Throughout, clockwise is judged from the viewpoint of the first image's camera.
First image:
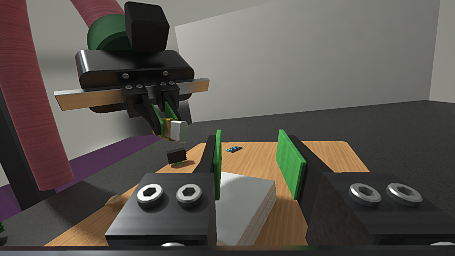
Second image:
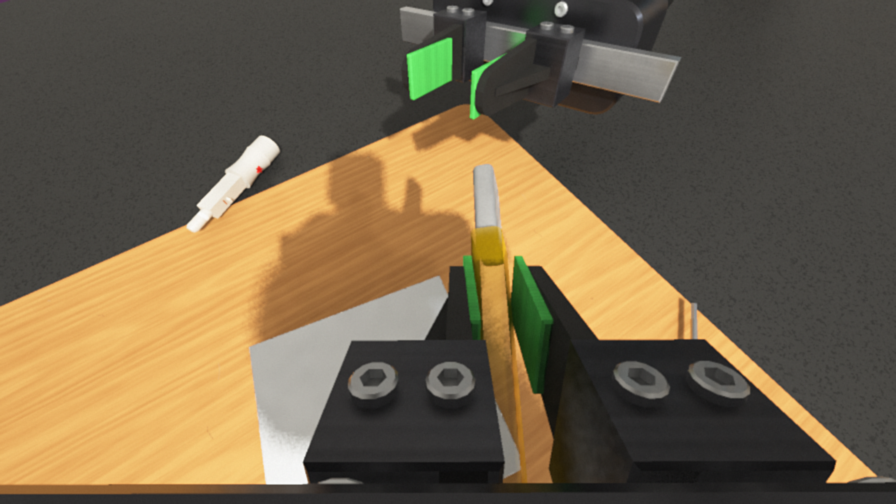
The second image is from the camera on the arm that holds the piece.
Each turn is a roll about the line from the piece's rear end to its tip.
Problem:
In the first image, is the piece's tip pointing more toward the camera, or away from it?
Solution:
toward
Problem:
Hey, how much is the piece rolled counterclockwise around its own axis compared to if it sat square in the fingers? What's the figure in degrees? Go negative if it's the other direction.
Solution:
-14
